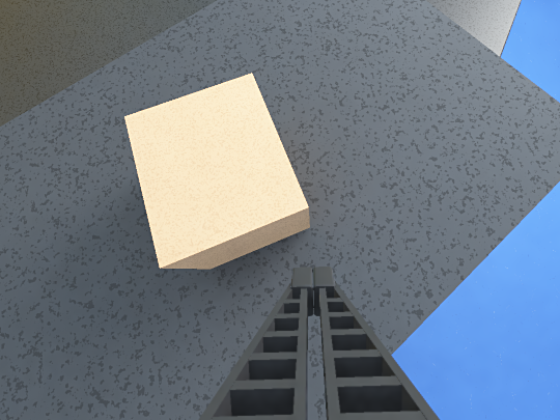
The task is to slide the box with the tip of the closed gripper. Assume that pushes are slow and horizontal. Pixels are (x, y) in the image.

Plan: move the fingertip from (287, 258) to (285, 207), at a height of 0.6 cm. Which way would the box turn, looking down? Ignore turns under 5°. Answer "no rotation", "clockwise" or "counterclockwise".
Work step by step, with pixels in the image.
In the image, it goes mostly up.
The center of mass is at (229, 179). Projected to the push's height, it's at (240, 191).
The push's line passes right of the center of mass.
Pushing up, right of the center of mass, turns it counterclockwise.
Answer: counterclockwise
